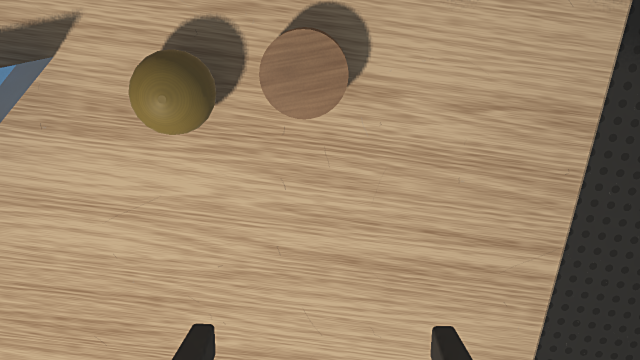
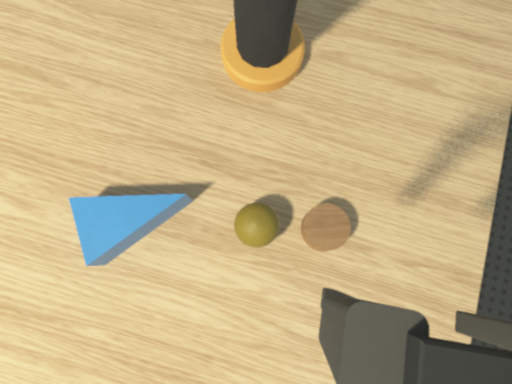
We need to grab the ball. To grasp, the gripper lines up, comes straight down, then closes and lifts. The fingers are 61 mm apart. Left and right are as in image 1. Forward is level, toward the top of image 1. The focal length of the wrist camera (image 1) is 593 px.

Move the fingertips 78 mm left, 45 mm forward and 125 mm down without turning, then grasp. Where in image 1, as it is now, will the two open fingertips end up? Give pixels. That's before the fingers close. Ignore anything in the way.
(89, 106) and (221, 107)

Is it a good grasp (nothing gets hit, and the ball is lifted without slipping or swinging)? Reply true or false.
false

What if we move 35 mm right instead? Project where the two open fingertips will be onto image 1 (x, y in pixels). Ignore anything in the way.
(338, 341) and (555, 343)
